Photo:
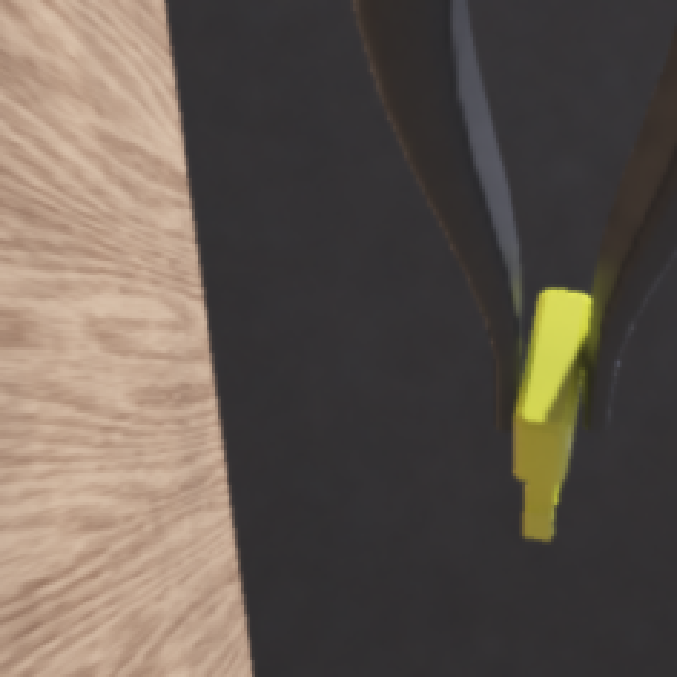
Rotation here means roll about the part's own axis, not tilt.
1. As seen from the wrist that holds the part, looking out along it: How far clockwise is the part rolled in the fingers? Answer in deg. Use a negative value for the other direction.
9
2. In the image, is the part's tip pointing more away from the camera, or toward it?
away
